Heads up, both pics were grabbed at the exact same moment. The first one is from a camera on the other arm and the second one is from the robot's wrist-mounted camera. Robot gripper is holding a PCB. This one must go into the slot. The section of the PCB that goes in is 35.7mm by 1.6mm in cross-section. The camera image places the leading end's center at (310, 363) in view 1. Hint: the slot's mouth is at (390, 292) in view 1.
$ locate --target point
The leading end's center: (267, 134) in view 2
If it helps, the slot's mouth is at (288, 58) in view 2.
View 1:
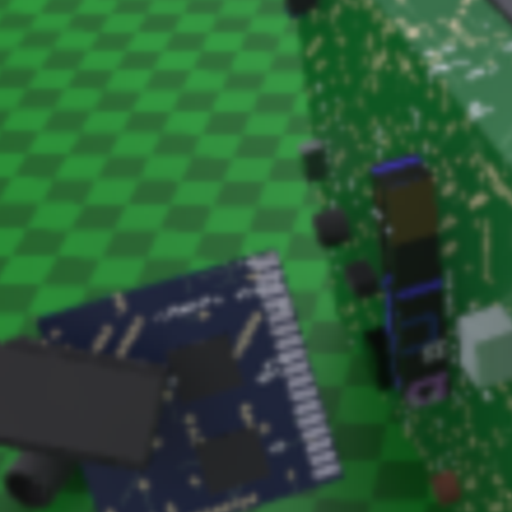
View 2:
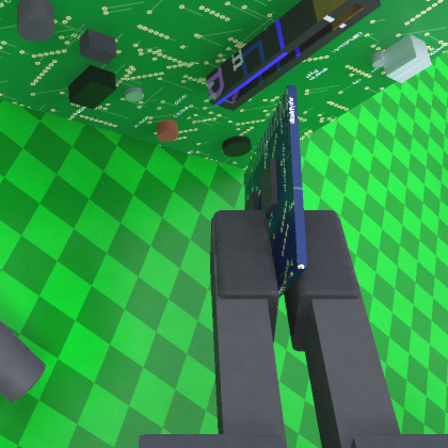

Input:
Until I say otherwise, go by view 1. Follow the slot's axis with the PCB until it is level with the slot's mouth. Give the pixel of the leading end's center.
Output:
(394, 337)
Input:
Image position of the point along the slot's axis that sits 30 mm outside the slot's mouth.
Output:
(187, 353)
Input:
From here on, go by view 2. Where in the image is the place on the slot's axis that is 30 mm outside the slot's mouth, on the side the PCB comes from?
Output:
(316, 192)
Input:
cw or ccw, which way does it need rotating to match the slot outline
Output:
cw
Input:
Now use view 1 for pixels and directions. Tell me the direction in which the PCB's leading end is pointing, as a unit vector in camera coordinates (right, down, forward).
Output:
[0.93, -0.28, 0.23]
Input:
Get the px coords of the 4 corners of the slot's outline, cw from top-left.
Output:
(376, 187), (381, 194), (402, 388), (397, 380)
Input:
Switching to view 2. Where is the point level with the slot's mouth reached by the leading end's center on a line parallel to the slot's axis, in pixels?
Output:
(257, 80)
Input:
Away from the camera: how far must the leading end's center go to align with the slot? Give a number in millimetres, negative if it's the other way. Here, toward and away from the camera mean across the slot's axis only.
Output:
-5.3
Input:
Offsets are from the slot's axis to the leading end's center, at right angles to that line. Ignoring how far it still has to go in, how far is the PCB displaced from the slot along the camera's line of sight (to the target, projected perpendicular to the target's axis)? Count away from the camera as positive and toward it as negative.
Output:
+5.3 mm
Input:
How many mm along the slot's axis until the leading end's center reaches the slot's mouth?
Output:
13.1 mm
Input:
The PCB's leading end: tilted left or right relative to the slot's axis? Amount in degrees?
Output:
Right, 7°
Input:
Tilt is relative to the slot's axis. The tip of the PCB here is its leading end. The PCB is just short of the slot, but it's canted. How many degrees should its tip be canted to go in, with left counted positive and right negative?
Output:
+7°
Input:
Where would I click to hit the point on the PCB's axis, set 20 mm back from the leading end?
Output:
(271, 225)
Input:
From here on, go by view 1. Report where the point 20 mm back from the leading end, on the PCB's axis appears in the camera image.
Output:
(175, 405)
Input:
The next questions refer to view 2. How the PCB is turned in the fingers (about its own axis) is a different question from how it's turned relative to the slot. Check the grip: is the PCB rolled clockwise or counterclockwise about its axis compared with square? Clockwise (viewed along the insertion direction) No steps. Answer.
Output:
Clockwise
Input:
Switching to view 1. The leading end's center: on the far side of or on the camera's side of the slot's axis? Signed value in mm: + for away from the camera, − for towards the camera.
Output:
5.9
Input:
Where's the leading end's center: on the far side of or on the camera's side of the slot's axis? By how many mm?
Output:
Far side, 5.9 mm
